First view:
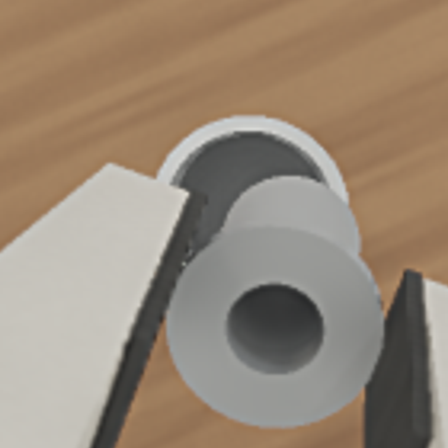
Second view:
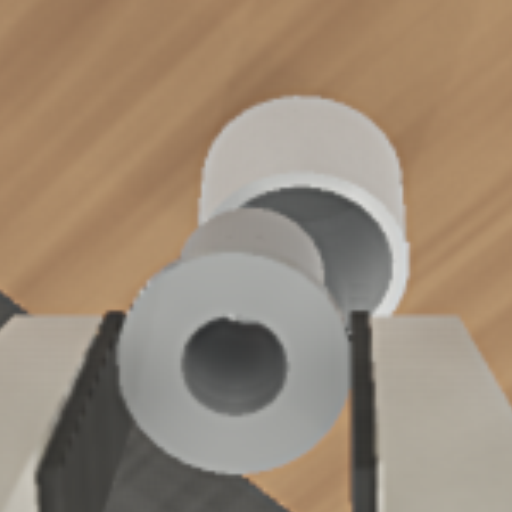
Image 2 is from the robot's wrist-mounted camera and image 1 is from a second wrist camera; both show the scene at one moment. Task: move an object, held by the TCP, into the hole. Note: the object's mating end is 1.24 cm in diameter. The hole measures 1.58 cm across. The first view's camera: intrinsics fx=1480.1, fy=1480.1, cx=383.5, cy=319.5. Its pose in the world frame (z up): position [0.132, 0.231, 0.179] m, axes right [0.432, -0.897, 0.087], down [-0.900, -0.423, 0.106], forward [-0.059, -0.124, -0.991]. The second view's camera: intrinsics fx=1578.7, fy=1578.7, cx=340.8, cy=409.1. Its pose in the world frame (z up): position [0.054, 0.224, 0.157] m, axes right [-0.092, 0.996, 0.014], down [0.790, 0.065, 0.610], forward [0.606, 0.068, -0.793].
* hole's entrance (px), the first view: (249,216)
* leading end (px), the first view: (291,242)
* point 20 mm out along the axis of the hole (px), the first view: (249,226)
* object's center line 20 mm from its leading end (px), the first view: (276,323)
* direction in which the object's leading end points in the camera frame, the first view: [0.00, -0.37, 0.93]
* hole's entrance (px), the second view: (301,267)
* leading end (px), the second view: (250,279)
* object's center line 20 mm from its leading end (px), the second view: (235,360)
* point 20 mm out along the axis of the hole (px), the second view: (299,409)
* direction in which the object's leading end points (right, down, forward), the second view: [0.00, -0.37, 0.93]
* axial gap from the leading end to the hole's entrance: 3.1 mm
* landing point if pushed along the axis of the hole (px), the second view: (251,260)
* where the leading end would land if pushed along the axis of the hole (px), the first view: (290,240)

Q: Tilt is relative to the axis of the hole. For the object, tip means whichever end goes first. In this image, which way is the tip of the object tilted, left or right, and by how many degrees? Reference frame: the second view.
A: Right, 2 degrees

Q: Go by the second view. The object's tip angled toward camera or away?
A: away

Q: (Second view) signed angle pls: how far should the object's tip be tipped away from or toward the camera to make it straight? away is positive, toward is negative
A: -16°

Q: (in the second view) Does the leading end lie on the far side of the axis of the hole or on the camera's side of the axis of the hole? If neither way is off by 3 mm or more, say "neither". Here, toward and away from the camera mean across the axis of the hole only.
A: neither

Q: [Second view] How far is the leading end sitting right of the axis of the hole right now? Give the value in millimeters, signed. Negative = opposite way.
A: -4.3
